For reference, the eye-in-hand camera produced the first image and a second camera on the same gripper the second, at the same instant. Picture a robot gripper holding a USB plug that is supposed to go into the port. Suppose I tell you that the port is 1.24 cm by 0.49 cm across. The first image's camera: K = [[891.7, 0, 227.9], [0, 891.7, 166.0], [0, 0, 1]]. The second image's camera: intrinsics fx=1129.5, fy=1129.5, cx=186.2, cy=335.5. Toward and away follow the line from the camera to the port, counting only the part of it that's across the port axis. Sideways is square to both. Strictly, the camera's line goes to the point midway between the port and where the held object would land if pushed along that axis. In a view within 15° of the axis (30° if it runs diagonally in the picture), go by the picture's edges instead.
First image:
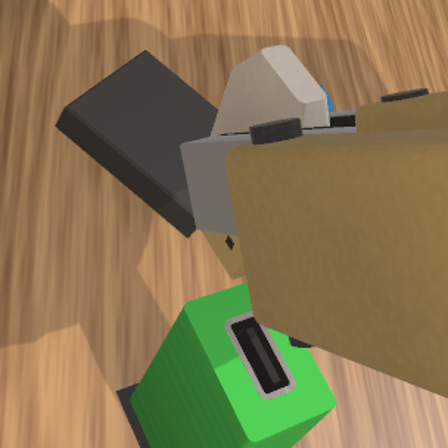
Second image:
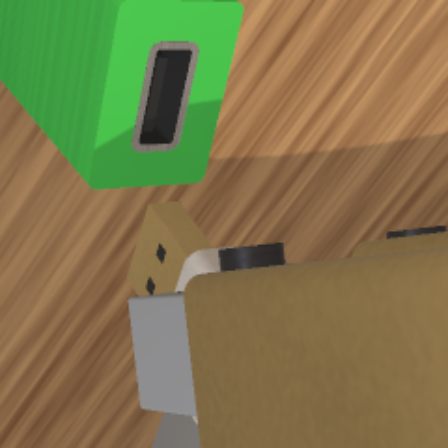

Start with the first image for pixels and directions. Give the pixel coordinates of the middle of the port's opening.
(259, 354)
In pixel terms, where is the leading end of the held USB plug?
(225, 248)
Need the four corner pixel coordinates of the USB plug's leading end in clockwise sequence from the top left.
(196, 224), (219, 217), (255, 273), (231, 281)
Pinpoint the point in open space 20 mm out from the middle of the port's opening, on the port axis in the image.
(307, 295)
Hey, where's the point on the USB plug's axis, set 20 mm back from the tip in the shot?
(257, 165)
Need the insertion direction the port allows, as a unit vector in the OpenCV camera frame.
[-0.30, 0.58, 0.76]
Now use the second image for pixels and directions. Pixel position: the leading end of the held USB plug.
(152, 239)
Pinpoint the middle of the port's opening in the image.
(164, 97)
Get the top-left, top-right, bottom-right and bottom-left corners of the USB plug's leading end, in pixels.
(147, 202), (179, 199), (156, 274), (125, 277)
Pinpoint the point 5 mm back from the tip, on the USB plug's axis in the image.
(169, 264)
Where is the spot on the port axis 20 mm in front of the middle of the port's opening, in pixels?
(248, 177)
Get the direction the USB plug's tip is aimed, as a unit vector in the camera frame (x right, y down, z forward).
[-0.44, -0.67, 0.59]
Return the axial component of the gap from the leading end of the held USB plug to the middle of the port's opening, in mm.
4.9
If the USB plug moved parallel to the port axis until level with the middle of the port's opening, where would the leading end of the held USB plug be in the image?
(135, 219)
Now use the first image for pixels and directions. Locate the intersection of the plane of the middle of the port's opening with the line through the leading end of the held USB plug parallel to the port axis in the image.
(216, 263)
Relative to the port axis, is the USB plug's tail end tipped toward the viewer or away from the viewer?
Away
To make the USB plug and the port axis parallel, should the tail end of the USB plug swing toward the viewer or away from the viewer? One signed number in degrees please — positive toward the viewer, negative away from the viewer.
4
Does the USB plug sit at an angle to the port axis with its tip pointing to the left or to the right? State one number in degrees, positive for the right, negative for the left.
7
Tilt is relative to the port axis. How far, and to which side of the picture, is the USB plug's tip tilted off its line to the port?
7° to the right
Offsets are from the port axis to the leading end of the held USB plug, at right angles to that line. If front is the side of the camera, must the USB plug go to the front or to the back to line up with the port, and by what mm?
To the front, 9.5 mm.
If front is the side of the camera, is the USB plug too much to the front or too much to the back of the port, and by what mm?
Too much to the back, 9.5 mm.
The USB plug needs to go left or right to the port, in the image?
Right
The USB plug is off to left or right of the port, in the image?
Left
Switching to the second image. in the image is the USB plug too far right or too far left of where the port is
too far left
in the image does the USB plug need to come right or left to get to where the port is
right
